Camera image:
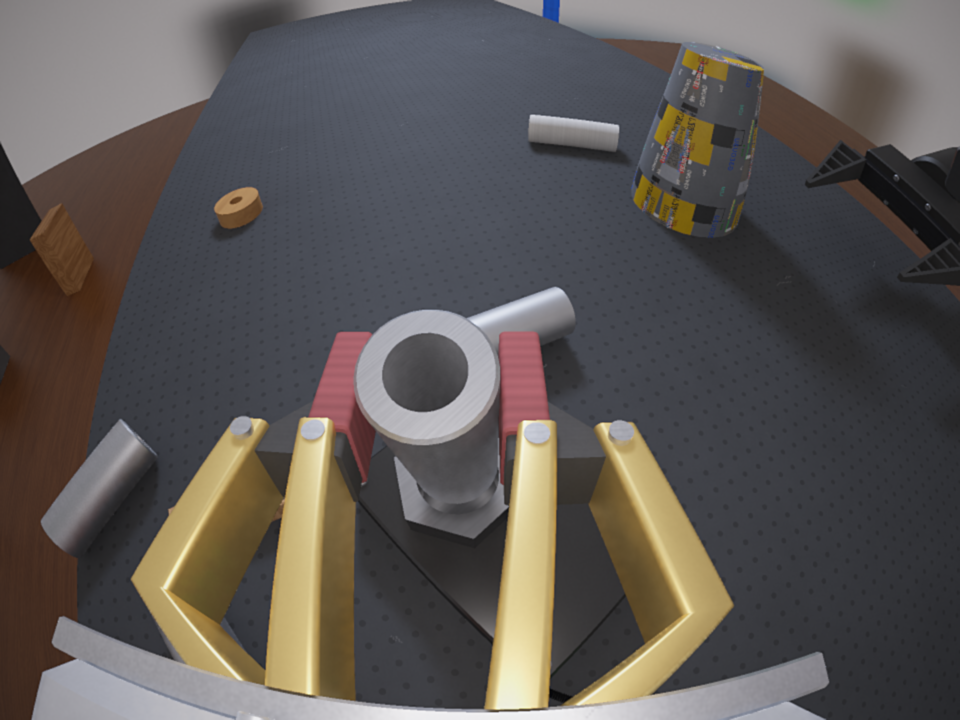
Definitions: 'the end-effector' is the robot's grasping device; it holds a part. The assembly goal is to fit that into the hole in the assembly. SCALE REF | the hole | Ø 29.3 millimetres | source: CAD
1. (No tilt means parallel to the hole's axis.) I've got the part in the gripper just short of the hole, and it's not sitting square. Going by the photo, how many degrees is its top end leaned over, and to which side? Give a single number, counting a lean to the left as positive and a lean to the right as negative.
3°

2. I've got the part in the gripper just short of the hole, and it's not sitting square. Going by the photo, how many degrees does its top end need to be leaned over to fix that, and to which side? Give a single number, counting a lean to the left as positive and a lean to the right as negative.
-3°

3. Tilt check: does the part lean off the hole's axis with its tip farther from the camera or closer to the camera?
farther

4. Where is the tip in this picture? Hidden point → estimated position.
(455, 461)

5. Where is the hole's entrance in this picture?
(457, 475)

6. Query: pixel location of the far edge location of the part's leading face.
(449, 422)

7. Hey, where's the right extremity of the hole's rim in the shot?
(498, 469)

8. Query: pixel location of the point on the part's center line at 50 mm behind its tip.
(437, 409)

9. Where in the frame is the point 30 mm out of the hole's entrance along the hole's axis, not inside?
(451, 433)

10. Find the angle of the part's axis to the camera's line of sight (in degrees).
14°

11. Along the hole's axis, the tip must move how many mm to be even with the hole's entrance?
11.1 mm

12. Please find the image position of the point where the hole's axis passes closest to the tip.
(455, 461)

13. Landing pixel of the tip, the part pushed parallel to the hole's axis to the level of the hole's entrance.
(457, 475)
